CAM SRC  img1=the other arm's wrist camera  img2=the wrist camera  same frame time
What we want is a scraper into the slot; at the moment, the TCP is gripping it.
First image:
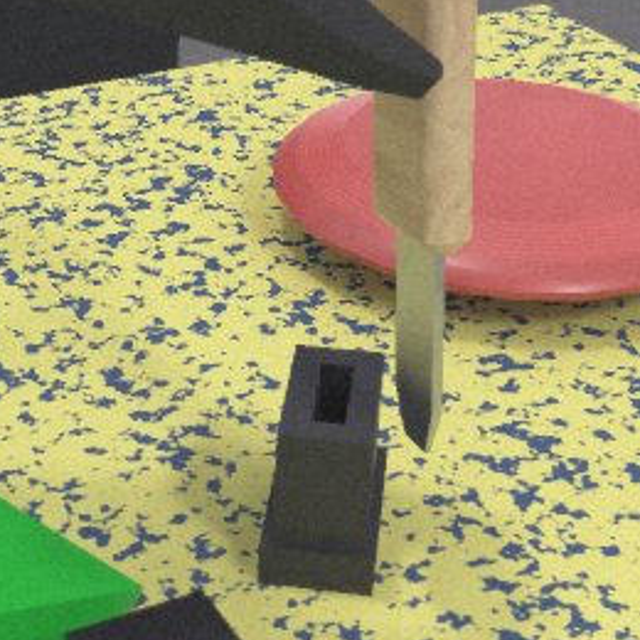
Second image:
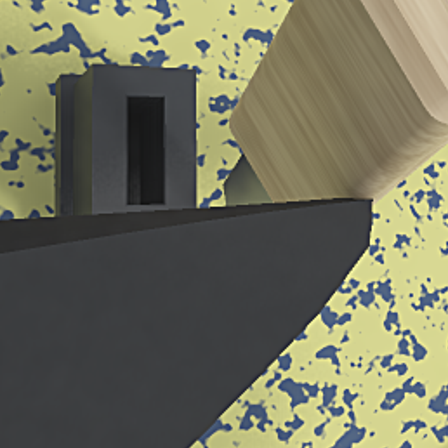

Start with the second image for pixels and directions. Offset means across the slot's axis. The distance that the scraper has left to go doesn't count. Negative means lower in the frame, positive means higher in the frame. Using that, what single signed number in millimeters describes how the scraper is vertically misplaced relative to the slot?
-13 mm

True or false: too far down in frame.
True

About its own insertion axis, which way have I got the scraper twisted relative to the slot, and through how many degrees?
Counterclockwise, through 26 degrees.

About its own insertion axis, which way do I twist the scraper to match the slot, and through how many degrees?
Clockwise, through 26 degrees.

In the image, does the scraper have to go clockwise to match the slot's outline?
Yes.

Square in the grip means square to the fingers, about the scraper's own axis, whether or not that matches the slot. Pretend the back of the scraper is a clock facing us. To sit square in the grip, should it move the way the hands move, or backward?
It should move the way the hands move, 27°.

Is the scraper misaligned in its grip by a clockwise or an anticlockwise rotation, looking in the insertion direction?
Anticlockwise

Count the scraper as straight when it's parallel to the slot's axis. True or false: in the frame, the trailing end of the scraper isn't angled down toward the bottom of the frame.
True

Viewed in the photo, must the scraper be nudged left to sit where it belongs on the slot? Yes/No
Yes

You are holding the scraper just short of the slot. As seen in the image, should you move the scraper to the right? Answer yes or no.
No

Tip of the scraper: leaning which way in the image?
Right
